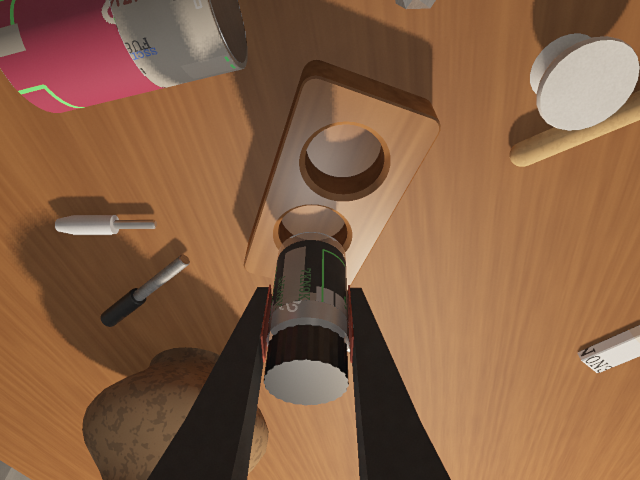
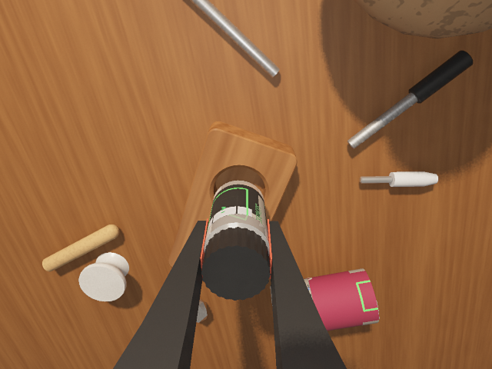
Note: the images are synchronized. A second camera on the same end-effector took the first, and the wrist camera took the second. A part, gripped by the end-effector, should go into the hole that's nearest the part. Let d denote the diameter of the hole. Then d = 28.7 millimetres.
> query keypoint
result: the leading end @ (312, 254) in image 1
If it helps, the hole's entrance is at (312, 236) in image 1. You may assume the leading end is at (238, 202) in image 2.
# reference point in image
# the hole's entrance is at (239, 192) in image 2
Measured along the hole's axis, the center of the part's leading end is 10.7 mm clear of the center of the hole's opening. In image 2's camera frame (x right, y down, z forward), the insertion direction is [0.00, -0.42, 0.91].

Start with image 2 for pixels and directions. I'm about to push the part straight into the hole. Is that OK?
Yes. It's lined up and straight, so push it straight in.
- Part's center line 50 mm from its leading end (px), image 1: (306, 367)
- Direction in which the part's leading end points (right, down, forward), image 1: [0.02, -0.66, 0.76]
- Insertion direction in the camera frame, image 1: [0.01, -0.66, 0.76]
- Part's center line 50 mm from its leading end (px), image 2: (236, 264)
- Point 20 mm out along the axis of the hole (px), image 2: (238, 211)
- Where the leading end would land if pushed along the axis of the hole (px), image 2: (239, 192)
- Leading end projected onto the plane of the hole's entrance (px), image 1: (312, 236)
